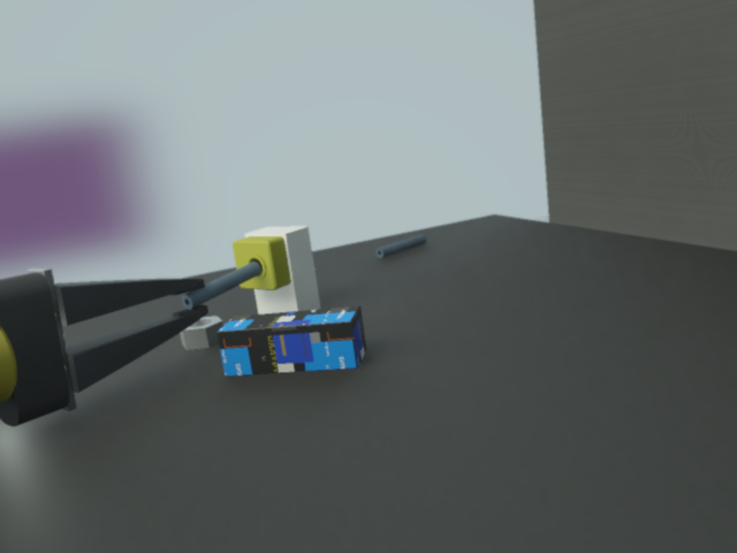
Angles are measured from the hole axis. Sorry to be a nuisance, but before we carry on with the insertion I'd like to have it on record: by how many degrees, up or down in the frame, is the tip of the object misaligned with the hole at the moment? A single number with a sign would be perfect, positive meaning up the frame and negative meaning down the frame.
+5°

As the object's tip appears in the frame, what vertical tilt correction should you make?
Tip tilted down
